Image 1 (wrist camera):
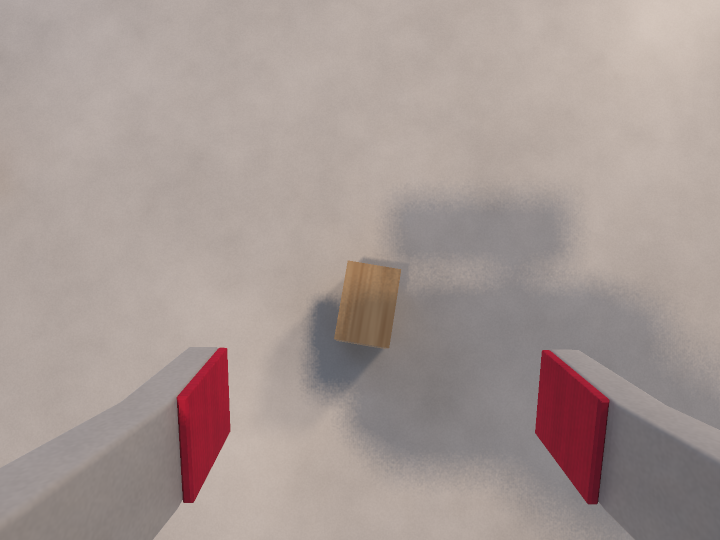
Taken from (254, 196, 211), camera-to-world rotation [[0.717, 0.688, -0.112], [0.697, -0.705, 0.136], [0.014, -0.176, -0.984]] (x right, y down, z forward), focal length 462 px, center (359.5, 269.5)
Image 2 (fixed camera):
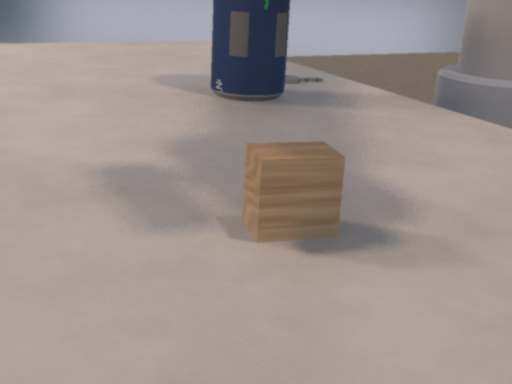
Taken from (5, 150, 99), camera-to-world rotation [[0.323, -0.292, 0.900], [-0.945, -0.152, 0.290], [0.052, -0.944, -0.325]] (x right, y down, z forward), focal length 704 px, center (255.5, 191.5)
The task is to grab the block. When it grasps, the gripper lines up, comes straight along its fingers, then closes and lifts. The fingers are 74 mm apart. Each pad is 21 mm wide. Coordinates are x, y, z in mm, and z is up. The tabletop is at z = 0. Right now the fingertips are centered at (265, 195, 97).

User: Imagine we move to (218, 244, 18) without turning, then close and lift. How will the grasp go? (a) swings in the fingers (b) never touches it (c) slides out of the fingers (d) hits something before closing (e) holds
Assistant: b
